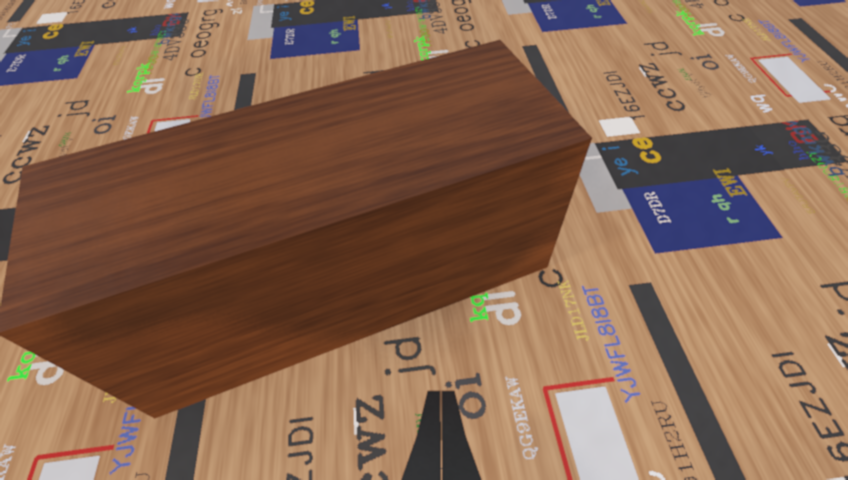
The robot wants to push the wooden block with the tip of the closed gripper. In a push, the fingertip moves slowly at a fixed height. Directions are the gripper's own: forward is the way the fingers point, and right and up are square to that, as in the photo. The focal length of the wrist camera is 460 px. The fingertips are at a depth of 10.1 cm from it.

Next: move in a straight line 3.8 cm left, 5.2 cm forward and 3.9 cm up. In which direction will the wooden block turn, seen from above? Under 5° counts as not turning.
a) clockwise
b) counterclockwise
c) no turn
c

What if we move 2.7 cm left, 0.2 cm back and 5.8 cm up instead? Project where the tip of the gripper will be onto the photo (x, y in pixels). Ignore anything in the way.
[290, 151]

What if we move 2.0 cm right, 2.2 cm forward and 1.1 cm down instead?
[514, 395]
